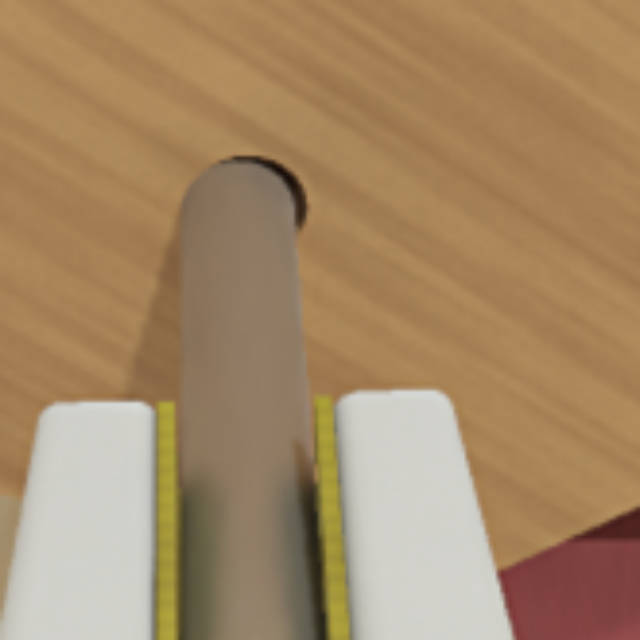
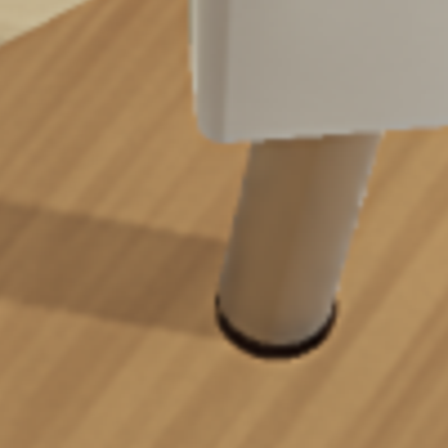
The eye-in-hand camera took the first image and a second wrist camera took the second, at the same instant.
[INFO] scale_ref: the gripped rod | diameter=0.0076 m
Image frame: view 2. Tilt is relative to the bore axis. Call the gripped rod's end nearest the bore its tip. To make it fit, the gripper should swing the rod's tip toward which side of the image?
Right

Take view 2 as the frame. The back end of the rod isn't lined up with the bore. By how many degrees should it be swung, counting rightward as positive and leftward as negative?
-6°

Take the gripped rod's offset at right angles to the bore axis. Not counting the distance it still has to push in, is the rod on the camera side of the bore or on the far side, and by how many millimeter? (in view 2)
On the far side, 1 mm.
